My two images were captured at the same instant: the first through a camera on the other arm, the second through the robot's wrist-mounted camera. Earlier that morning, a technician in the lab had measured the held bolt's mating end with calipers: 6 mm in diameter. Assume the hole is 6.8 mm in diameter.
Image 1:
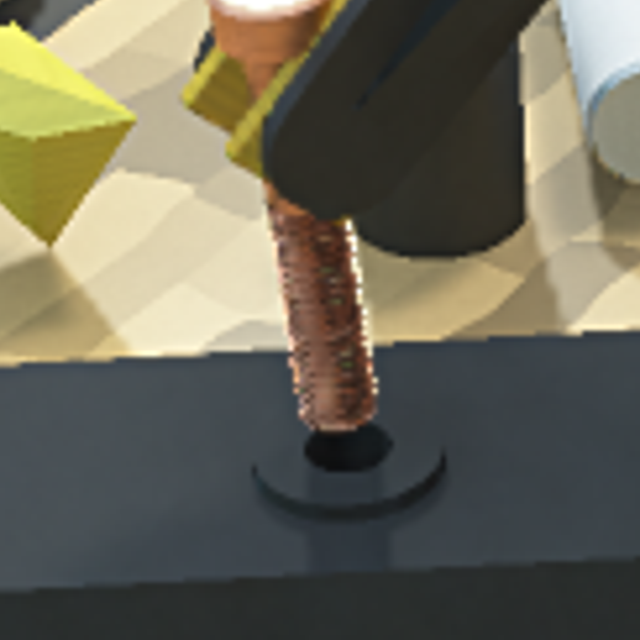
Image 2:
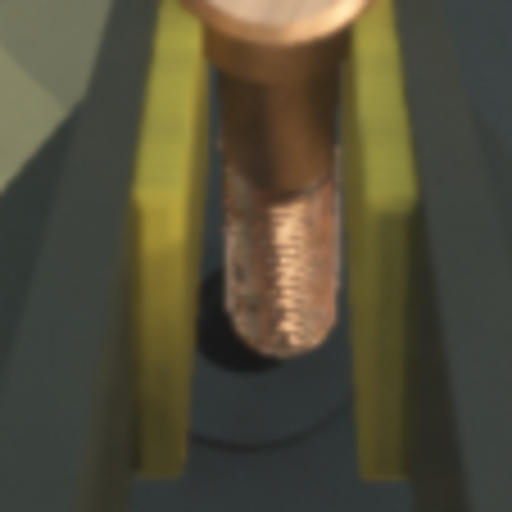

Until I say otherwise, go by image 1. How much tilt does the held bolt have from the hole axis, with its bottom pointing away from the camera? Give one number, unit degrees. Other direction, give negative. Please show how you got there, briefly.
Bottom at (339, 410)
30 mm back along its center line: (287, 74)
If it were straight, that would be at (307, 64)
The difference has a component of 7.2 px toward the camera
At about 6.82 px/mm, that's 7.2 / 6.82 = 1.1 mm
Its top leans asin(1.1 / 30) = 2° that way, so its bottom points away from the camera
Final answer: +2
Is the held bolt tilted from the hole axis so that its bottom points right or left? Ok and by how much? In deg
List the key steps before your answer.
Bottom at (339, 410)
30 mm back along its center line: (287, 74)
If it were straight, that would be at (307, 64)
The difference has a component of 21.4 px left
At about 14.17 px/mm, that's 21.4 / 14.17 = 1.5 mm
Its top leans asin(1.5 / 30) = 3° that way, so its bottom points right
Final answer: right, 3 deg
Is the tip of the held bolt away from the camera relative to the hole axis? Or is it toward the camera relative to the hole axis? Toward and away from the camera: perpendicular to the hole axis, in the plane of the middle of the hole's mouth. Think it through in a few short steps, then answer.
Image 1: bottom at (339, 410), hole at (348, 446)
Image 2: bottom at (282, 309), hole at (246, 317)
Let g be the gap along the axis, d the offset away from image 1's camera, and s the offset to the right in image 1
s ≈ -0.4 mm
In image 1 it looks 2.8 mm out along the axis: 0.81 g + 0.59 d = 2.8
In image 2 it looks 2.0 mm across the axis (right is positive): 0.93 d - 0.38 s = 2.0
Solving: g = 2.0 mm, d = 2.0 mm
Final answer: away
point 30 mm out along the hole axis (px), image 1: (317, 102)
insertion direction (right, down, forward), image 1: [0.07, 0.84, 0.54]
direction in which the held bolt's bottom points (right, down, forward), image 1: [0.12, 0.82, 0.57]
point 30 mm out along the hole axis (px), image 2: (243, 83)
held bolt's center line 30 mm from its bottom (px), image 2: (277, 36)
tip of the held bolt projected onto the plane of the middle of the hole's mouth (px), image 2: (282, 322)
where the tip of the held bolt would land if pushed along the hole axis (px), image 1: (341, 432)
